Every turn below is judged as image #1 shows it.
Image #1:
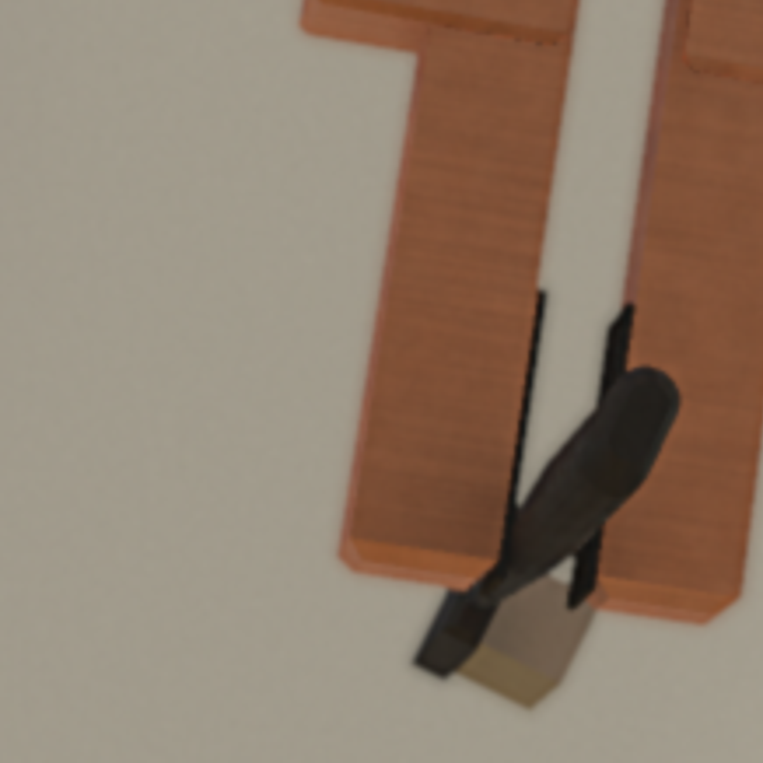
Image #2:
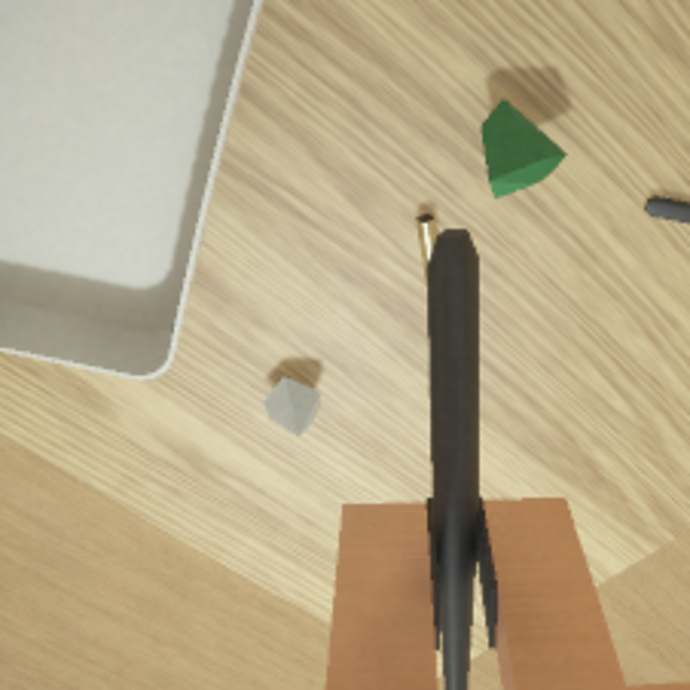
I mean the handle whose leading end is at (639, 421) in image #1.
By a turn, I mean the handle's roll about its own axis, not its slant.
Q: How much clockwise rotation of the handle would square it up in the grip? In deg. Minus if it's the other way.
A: -18
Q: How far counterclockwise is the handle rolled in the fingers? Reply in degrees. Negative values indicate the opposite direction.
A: -18
